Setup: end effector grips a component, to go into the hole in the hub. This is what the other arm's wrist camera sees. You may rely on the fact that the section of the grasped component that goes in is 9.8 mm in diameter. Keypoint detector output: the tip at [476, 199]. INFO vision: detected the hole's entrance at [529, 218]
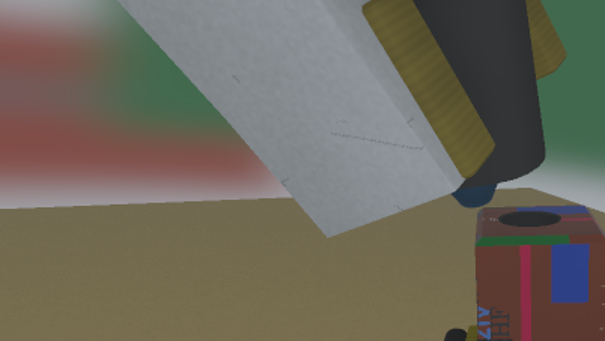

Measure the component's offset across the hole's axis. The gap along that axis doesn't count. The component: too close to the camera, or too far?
Too close

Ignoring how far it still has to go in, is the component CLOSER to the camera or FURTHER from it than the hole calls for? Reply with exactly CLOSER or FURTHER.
CLOSER

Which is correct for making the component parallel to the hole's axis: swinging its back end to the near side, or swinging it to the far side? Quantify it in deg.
Far side, 17 deg

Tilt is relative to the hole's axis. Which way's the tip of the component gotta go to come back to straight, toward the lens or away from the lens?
Toward

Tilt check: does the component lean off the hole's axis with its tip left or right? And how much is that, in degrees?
Right, 8 deg
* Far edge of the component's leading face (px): [476, 191]
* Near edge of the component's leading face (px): [476, 207]
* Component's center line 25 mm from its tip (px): [443, 37]
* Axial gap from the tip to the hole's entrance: 8.4 mm
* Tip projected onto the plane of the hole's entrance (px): [477, 251]
